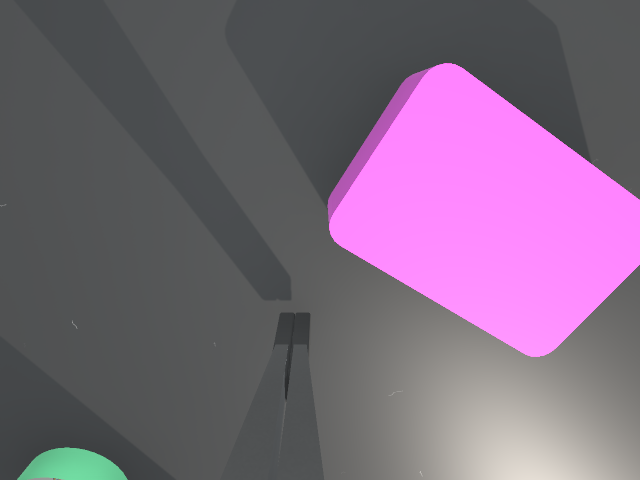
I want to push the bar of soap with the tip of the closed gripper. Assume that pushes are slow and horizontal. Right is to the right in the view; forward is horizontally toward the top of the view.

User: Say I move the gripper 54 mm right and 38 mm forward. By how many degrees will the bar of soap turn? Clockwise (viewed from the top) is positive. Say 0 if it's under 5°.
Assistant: 0
